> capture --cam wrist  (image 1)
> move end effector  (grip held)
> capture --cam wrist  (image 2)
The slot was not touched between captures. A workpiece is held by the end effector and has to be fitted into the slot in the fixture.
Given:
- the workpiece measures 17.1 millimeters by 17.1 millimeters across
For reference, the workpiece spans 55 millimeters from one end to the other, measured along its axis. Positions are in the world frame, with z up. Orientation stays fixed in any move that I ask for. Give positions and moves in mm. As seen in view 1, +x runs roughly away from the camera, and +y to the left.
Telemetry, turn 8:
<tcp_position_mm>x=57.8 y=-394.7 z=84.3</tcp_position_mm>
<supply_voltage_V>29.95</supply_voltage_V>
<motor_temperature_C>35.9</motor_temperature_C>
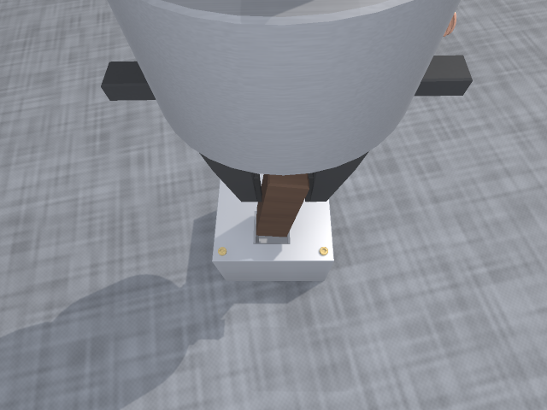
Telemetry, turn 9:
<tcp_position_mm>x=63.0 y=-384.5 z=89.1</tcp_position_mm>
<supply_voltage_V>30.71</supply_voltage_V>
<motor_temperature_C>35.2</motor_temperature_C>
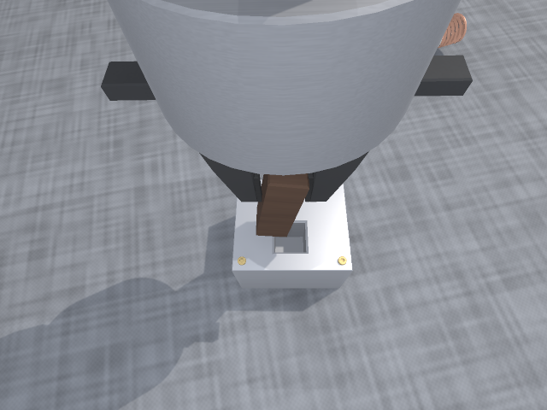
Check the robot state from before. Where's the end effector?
x=63.0 y=-384.5 z=89.1

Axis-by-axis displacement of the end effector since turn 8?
x=5.2 y=10.2 z=4.8
